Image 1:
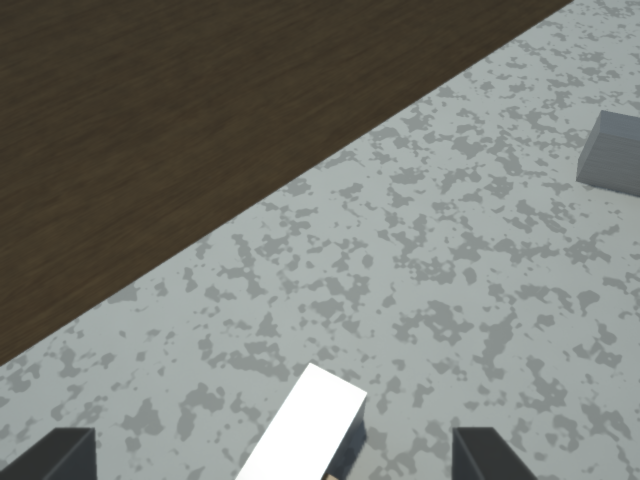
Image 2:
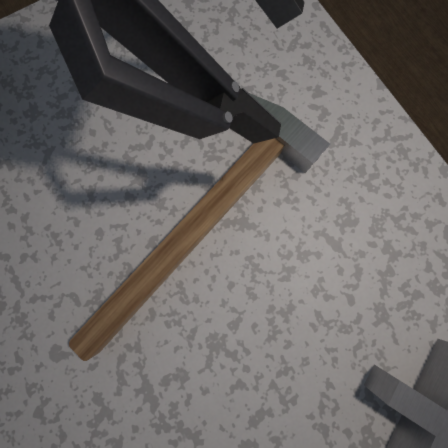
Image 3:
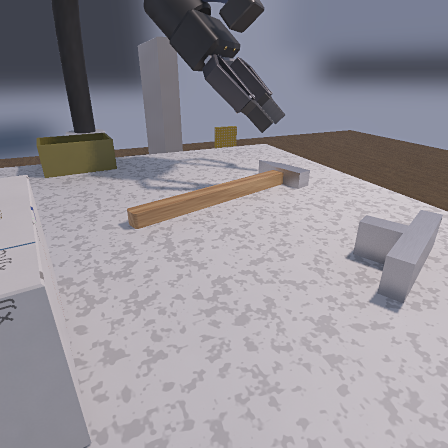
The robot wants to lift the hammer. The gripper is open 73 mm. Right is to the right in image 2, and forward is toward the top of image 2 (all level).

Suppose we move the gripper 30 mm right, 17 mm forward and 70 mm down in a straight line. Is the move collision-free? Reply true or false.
false
